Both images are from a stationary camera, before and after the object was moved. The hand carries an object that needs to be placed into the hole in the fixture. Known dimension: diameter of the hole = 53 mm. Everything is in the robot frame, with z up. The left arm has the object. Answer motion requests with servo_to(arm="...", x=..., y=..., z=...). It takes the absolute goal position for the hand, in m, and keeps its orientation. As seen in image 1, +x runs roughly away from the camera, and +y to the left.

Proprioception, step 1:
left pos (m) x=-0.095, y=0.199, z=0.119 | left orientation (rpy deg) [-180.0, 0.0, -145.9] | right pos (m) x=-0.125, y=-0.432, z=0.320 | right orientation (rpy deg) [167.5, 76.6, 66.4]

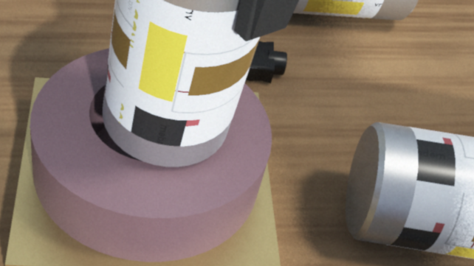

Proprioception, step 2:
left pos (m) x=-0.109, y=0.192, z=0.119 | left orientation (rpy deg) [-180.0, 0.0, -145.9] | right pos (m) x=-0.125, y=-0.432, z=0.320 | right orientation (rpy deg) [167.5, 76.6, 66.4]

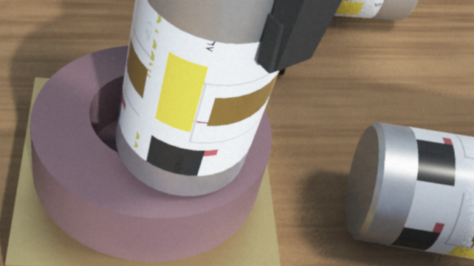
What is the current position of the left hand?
x=-0.109, y=0.192, z=0.119

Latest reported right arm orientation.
[167.5, 76.6, 66.4]
